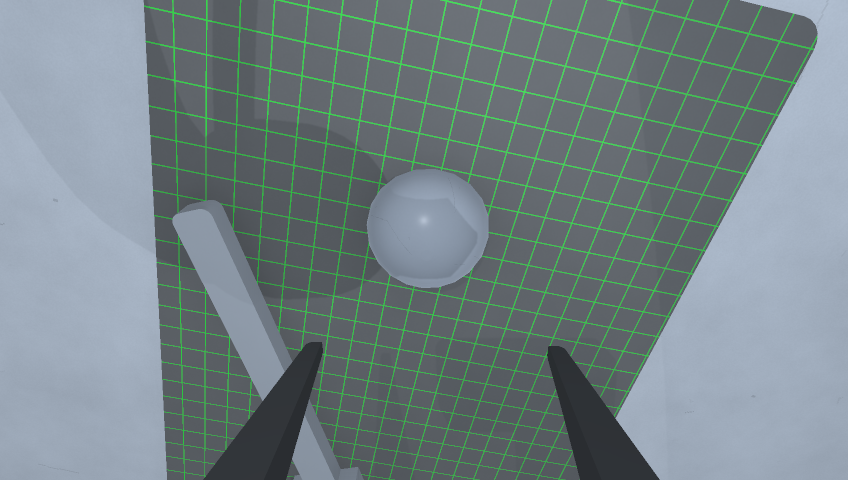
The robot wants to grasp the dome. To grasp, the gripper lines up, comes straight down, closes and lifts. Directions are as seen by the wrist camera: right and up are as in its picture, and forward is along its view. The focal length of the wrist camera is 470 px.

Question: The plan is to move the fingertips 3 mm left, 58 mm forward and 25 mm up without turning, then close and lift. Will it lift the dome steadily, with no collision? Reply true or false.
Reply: false
